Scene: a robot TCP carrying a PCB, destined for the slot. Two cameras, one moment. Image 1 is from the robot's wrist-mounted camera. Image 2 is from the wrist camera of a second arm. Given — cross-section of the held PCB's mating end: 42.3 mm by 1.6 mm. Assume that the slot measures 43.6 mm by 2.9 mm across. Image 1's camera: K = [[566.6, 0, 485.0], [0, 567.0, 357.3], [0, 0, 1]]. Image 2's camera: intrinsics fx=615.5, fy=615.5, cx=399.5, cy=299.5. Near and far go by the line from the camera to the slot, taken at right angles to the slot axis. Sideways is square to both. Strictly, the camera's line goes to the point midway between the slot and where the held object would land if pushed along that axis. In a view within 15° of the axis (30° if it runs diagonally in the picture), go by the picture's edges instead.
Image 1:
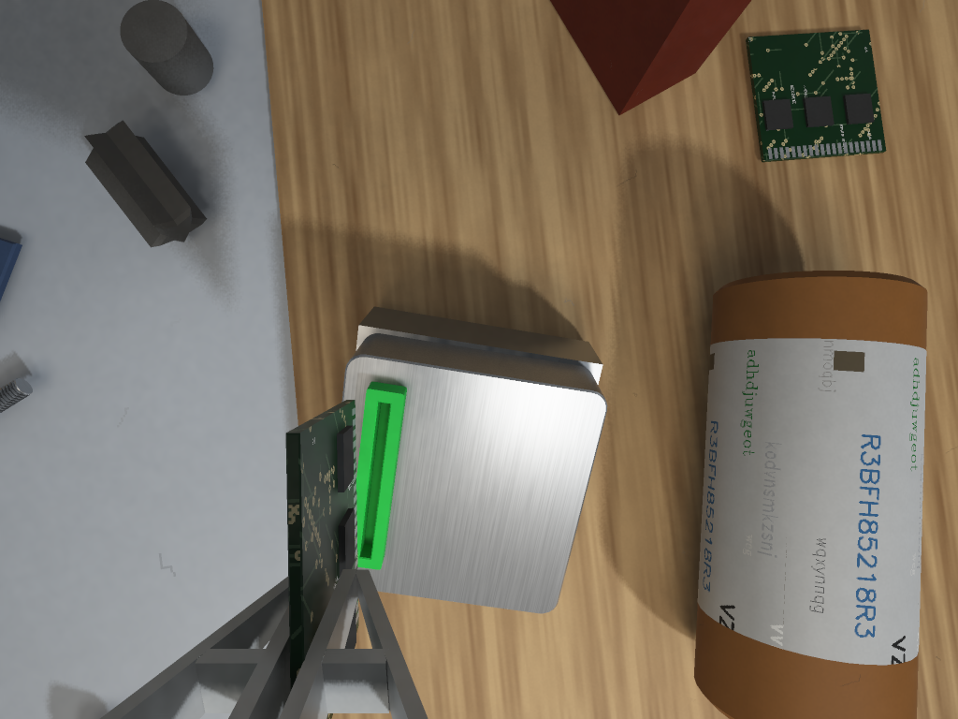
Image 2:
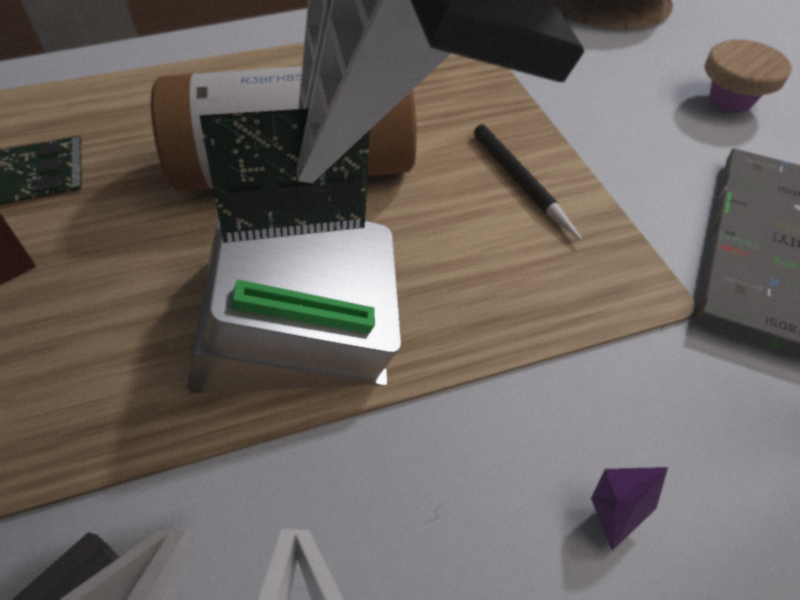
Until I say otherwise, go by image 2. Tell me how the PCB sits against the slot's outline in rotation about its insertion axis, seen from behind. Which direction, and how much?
Counterclockwise, 10 degrees

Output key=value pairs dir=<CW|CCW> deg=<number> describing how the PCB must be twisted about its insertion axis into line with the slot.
dir=CW deg=10

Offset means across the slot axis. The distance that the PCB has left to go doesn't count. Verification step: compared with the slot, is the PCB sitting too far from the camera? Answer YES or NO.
NO

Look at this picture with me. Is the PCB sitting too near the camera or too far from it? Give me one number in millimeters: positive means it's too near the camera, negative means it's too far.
+2.8 mm

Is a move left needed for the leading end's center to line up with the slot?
No

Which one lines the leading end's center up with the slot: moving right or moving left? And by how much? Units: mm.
12.2 mm right

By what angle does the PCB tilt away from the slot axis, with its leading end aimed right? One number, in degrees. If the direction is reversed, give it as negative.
17

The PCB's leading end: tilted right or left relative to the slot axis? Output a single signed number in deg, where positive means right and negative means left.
17
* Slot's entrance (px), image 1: [374, 484]
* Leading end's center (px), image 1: [352, 512]
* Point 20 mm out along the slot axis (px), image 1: [356, 533]
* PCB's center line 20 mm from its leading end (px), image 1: [332, 550]
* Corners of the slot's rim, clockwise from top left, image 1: [378, 402], [390, 404], [370, 559], [359, 557]
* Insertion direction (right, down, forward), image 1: [0.00, -0.31, 0.95]
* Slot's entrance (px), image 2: [308, 303]
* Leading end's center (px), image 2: [295, 234]
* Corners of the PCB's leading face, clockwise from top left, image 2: [224, 239], [363, 225], [364, 228], [224, 243]
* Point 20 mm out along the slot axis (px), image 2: [325, 266]
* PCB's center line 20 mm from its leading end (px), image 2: [292, 181]
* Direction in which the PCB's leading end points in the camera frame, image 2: [-0.08, 0.65, 0.76]
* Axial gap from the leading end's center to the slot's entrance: 30.8 mm
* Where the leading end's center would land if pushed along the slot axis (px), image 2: [272, 295]
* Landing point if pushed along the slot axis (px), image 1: [381, 439]

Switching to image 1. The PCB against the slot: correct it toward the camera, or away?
away

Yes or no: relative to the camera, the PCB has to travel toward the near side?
No
